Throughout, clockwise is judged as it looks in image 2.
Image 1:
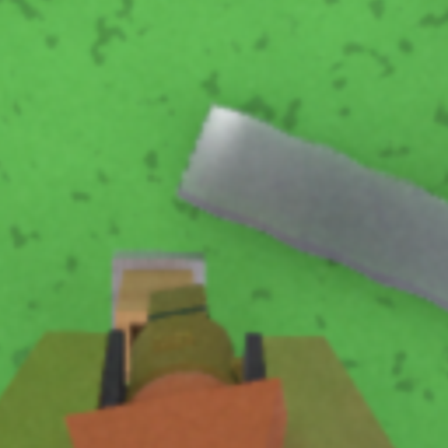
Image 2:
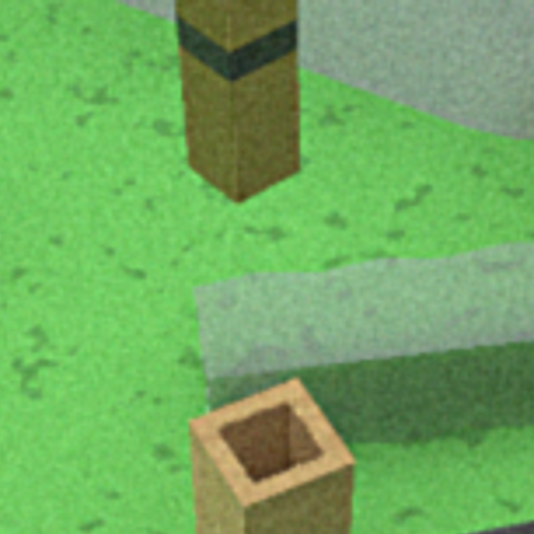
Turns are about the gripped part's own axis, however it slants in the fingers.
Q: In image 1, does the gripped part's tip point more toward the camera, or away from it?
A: away
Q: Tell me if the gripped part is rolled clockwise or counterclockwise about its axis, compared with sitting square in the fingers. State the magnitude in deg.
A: 12° counterclockwise
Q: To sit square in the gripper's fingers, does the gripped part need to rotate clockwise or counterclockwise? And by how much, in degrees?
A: 12° clockwise
